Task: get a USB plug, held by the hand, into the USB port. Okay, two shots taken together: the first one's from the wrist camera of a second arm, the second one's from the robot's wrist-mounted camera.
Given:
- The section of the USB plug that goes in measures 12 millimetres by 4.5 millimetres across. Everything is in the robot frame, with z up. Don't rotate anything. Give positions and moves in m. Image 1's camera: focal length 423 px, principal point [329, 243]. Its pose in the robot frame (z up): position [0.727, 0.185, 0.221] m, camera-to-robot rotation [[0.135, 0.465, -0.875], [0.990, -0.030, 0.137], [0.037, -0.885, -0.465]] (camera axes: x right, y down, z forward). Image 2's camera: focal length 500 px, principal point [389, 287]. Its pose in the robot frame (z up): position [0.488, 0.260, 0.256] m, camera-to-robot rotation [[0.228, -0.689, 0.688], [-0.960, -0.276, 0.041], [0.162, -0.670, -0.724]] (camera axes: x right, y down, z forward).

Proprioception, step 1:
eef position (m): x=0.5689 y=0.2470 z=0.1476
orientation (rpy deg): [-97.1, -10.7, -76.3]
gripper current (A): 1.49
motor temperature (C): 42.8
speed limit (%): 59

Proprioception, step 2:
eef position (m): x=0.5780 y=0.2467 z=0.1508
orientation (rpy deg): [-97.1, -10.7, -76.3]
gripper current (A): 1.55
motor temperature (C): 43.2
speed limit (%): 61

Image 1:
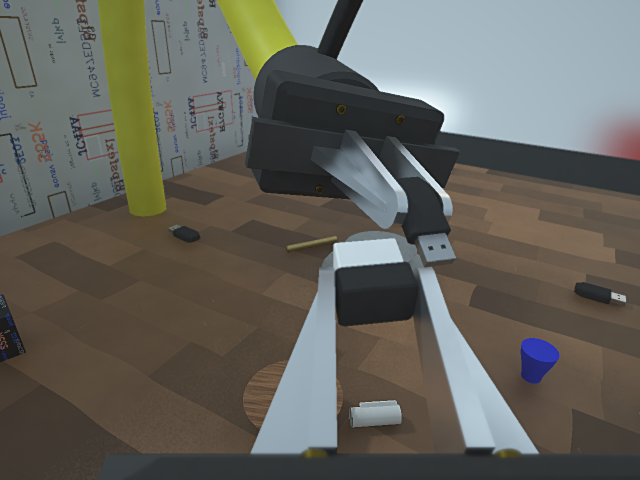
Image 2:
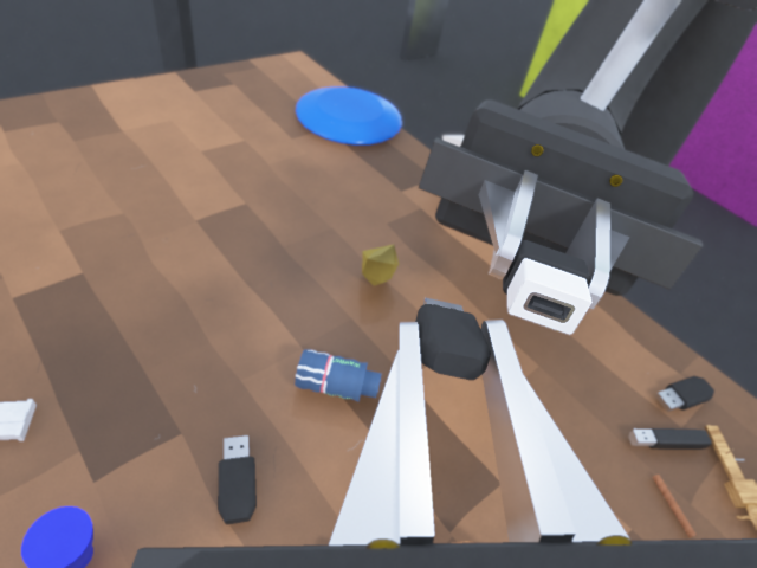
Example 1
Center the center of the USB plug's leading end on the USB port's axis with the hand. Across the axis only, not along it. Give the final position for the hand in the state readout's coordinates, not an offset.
x=0.5799 y=0.2151 z=0.1593
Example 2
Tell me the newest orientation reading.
[-97.1, -10.7, -76.3]
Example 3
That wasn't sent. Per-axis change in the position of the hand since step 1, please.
x=0.0091 y=-0.0003 z=0.0032
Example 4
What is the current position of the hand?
x=0.5780 y=0.2467 z=0.1508
